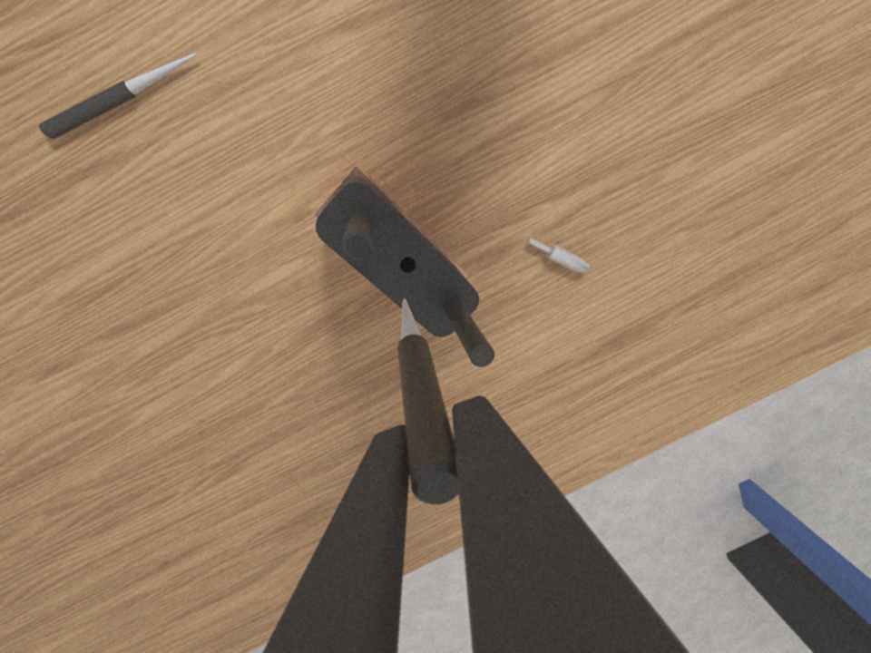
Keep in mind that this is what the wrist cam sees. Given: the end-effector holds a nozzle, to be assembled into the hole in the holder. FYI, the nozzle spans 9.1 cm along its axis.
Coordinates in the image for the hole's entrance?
x=407, y=265
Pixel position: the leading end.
x=404, y=300
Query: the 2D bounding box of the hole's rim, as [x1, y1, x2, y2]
[399, 257, 416, 273]
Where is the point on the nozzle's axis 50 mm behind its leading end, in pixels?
x=416, y=365
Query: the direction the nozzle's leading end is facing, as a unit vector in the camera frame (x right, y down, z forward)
[-0.10, -0.36, 0.93]
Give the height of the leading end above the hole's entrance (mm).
29.7 mm
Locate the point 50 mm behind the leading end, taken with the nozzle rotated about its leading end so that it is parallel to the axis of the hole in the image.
x=423, y=365
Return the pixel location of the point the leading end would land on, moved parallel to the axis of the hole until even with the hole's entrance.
x=397, y=278
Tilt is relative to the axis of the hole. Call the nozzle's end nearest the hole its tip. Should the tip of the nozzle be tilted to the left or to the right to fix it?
The tip should be tilted to the left.
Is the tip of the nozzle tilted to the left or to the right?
The tip is tilted to the right.
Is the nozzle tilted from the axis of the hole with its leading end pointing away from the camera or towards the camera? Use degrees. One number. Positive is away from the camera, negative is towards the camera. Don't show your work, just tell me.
1
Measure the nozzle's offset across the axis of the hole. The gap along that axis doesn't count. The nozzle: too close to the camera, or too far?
Too far
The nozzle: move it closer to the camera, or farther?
Closer
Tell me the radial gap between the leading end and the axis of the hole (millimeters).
7.0 mm
